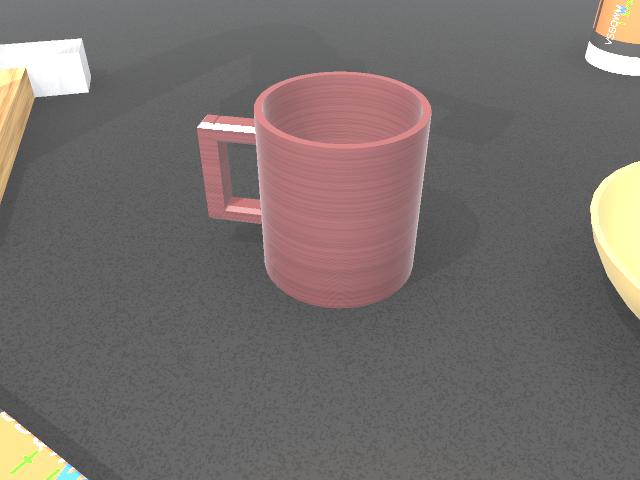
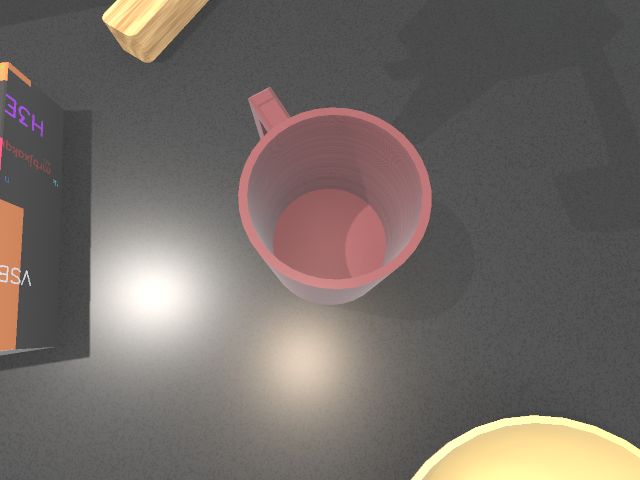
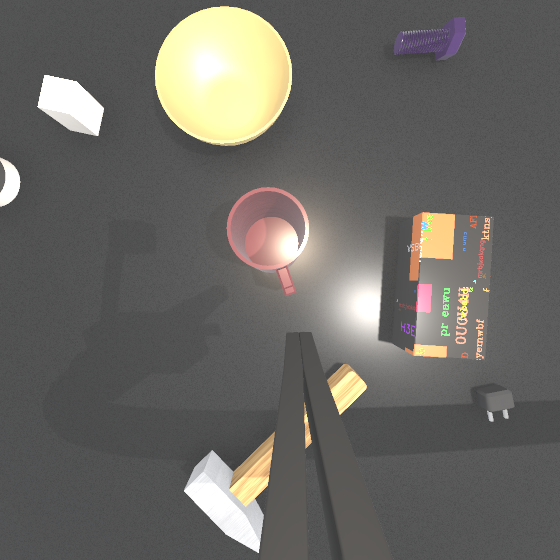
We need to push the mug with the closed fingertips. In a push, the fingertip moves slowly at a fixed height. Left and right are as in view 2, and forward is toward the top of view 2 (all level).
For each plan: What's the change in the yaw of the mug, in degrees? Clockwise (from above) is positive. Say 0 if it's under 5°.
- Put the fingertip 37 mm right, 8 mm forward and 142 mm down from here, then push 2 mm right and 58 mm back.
0
